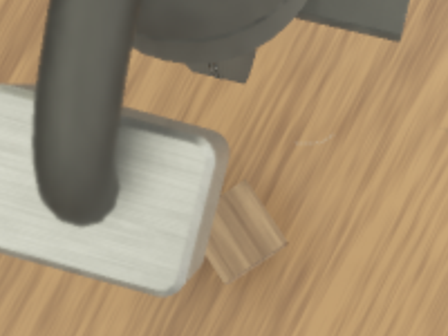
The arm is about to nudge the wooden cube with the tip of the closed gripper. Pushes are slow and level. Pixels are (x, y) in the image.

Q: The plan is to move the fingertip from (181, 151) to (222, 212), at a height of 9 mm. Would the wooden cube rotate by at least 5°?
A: No.
